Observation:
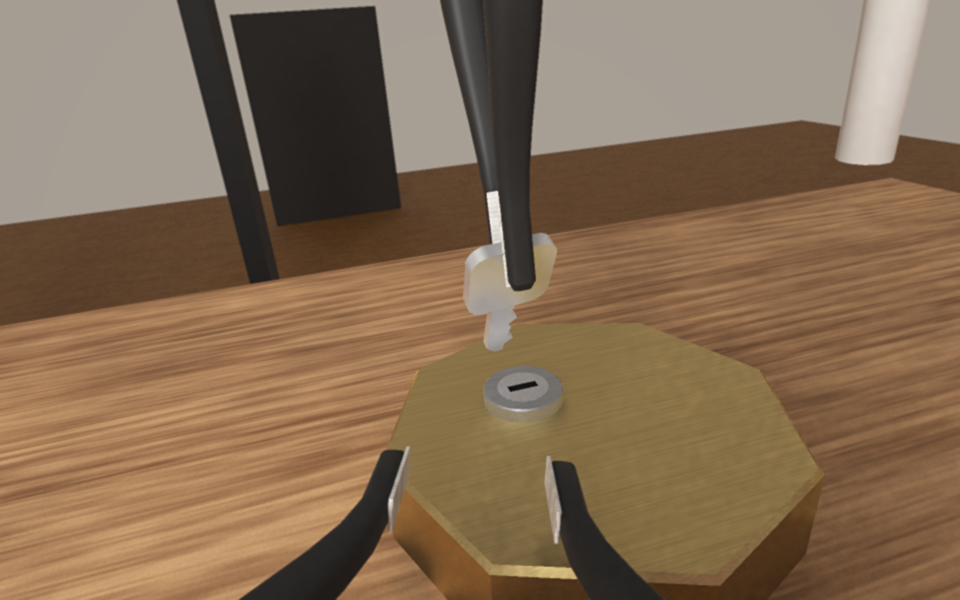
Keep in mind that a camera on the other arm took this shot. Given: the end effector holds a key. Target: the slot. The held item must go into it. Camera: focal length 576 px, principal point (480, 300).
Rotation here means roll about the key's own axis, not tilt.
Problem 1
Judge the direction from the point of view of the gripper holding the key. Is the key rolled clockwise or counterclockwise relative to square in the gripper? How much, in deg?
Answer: counterclockwise, 9°
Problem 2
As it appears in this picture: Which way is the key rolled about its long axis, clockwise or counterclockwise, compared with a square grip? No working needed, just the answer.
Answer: counterclockwise
